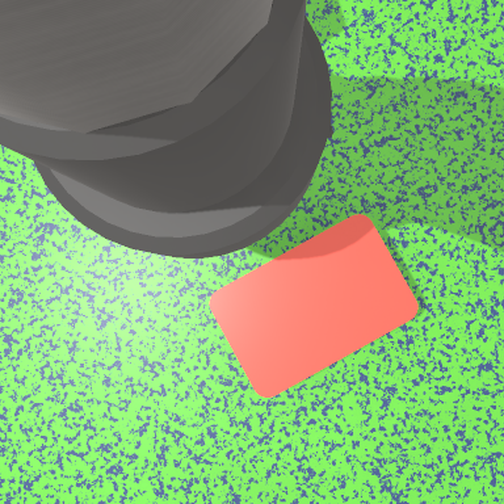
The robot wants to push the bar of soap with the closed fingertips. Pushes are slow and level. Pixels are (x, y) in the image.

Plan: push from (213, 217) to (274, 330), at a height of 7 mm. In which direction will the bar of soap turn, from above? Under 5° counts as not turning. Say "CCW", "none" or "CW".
CCW
